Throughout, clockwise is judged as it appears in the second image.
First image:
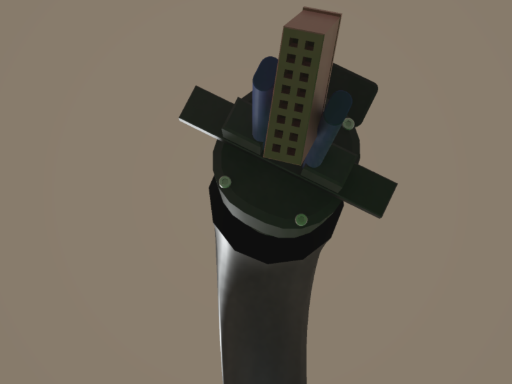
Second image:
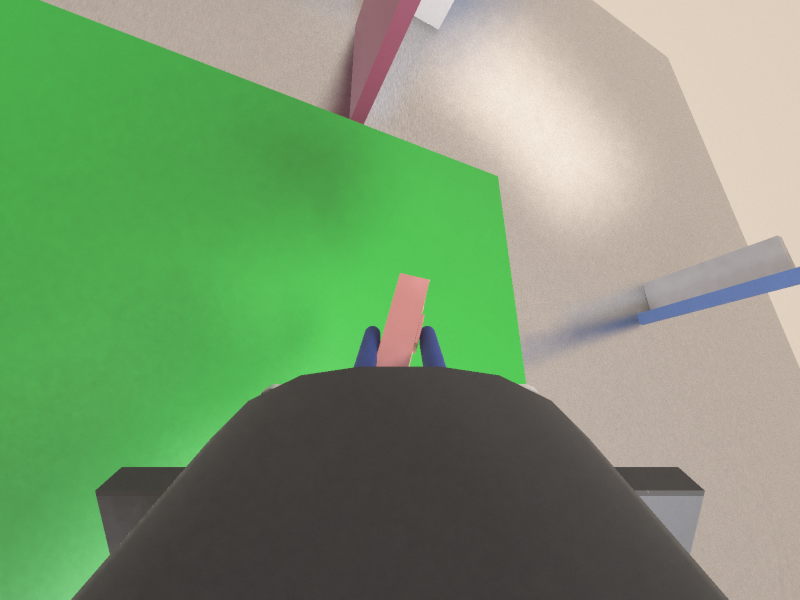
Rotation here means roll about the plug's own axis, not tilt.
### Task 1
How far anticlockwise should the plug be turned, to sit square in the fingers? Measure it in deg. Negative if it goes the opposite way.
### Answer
14
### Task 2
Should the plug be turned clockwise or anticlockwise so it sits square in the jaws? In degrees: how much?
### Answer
Anticlockwise, 14 deg
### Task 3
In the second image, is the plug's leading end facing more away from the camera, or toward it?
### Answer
Away
